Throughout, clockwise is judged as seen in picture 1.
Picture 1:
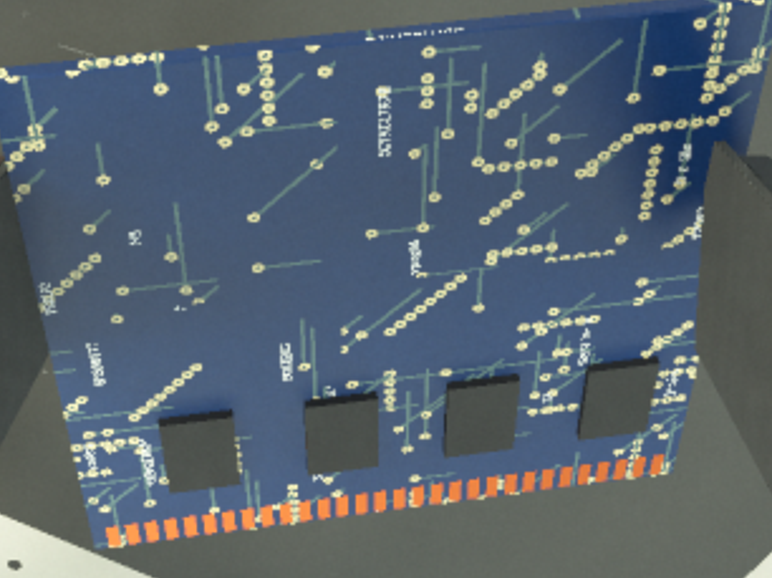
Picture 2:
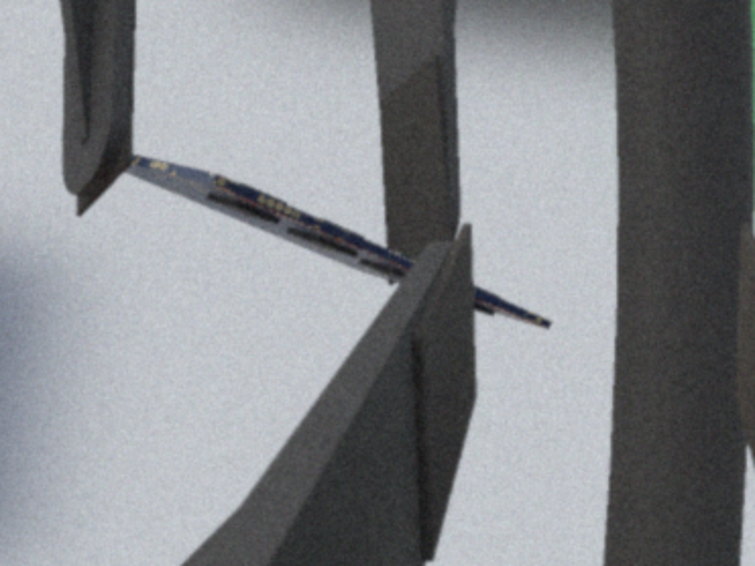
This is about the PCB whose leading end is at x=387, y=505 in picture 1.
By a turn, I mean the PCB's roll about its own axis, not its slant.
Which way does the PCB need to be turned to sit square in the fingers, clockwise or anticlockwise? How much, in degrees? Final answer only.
9 degrees clockwise
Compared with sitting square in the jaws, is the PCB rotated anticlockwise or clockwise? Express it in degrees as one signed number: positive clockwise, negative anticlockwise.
-9
